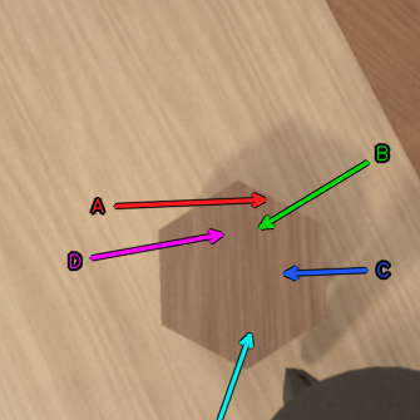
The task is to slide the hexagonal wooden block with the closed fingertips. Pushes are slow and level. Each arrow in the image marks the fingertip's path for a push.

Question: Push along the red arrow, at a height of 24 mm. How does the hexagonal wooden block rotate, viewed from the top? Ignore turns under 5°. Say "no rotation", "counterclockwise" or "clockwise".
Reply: clockwise
